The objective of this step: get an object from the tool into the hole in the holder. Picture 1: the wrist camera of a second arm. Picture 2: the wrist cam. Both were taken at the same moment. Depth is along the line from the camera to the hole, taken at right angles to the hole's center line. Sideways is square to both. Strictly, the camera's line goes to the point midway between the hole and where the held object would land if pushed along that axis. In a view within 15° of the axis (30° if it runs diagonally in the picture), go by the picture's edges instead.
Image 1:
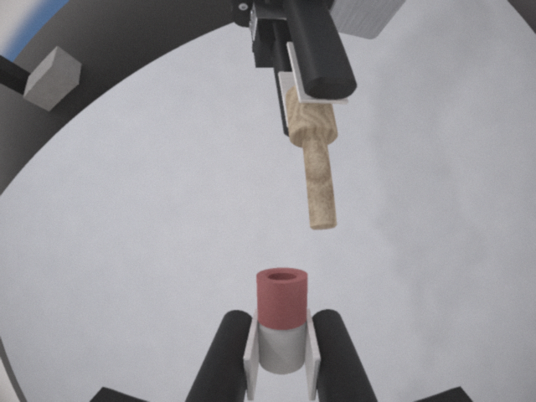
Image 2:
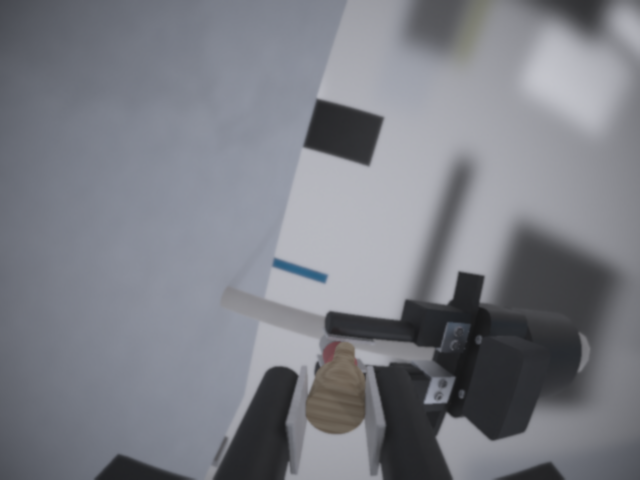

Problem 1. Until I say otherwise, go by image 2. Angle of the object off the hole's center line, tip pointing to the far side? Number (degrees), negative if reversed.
6
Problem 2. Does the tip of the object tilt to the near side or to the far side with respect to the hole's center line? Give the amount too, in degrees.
Far side, 6 deg
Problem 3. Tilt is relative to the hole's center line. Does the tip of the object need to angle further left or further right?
Further left
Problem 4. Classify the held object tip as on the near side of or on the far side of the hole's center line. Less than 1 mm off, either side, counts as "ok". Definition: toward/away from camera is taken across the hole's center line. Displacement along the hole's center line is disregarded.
Near side
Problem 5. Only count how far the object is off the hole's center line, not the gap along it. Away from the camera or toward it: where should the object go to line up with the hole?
Away from it
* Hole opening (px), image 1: x=282, y=274
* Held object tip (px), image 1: x=323, y=228
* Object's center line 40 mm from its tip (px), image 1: x=309, y=109
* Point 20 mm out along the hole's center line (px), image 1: x=281, y=203
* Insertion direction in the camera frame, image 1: [0.02, 1.00, 0.01]
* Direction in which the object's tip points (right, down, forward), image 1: [0.05, 0.97, -0.23]
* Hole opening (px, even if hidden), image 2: x=341, y=365
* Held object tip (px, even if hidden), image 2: x=345, y=350
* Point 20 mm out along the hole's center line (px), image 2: x=350, y=385
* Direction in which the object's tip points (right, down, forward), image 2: [0.14, 0.01, 0.99]
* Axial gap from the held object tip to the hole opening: 12.4 mm
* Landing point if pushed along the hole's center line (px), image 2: x=340, y=340
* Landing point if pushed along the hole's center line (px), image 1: x=323, y=269
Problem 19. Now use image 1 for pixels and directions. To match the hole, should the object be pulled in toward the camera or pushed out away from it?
Pulled in
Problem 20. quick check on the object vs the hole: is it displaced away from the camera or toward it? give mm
away from the camera, 4.6 mm
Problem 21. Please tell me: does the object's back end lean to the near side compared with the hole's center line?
No
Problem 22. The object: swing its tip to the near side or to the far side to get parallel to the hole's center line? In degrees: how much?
Far side, 14 deg
